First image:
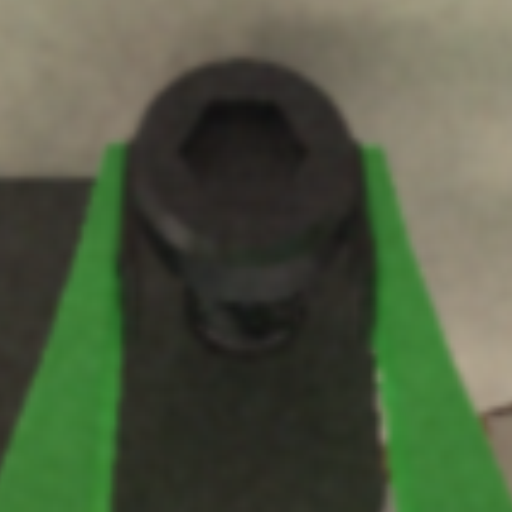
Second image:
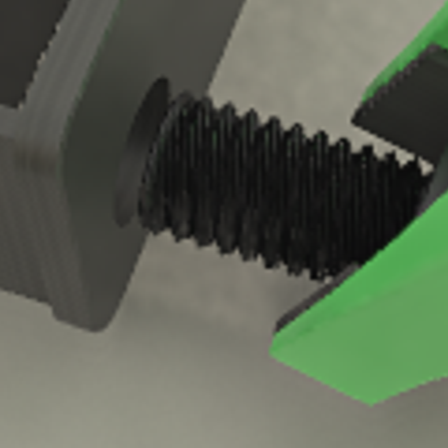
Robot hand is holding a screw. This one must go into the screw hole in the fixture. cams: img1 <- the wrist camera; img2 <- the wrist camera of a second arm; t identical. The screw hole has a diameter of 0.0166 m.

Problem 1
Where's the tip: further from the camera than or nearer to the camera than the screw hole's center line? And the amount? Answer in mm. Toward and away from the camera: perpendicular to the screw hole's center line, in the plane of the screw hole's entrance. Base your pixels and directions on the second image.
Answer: 0 mm
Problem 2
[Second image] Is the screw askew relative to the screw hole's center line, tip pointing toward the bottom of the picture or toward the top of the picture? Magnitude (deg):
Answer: 0°
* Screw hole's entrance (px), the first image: (244, 298)
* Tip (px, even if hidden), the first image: (245, 290)
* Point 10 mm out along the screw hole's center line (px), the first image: (244, 269)
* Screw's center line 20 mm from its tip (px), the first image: (244, 228)
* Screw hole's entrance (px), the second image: (142, 151)
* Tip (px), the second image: (163, 159)
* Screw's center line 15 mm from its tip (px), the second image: (297, 199)
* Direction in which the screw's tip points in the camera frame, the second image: [-0.94, -0.25, 0.24]
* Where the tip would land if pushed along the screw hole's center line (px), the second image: (142, 153)
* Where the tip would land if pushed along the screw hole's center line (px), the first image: (245, 297)
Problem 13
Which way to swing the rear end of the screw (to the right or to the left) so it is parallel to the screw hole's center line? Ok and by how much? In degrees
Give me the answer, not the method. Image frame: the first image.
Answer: 0°
